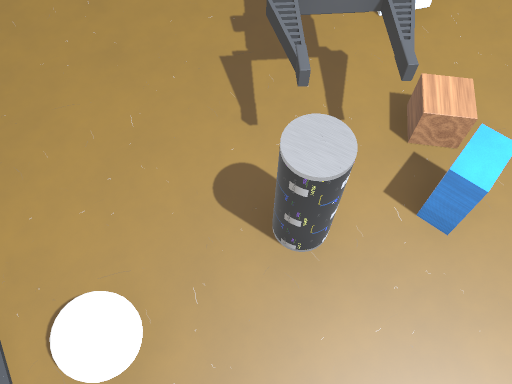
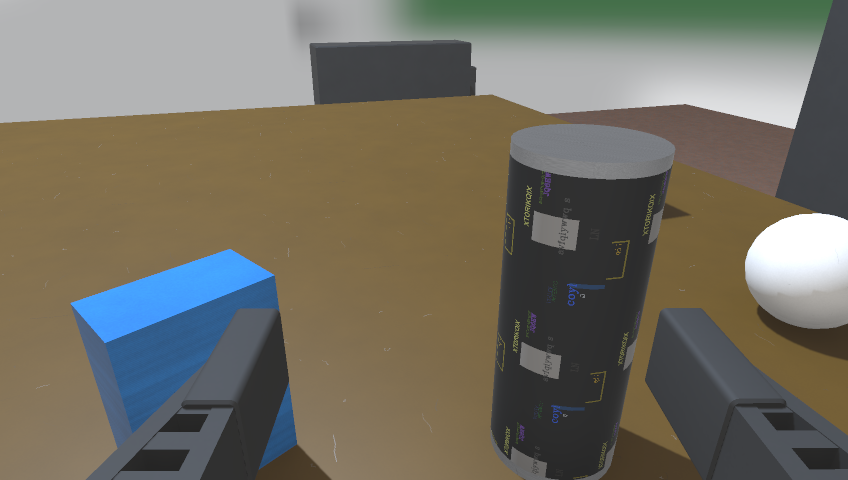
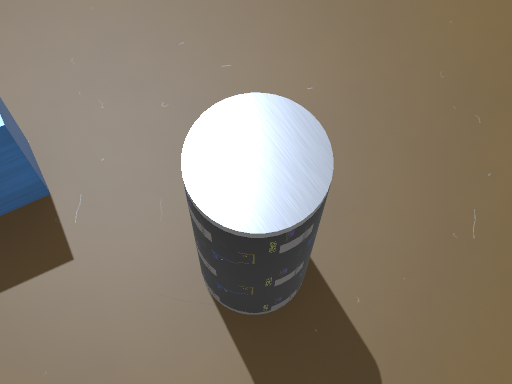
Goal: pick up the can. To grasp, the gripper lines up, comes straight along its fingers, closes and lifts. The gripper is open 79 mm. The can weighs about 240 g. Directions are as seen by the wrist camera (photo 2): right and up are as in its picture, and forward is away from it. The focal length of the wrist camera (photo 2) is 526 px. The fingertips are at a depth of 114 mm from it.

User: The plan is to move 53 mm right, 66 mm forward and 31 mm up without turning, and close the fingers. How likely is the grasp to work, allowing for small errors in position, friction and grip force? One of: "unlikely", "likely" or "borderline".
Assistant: borderline
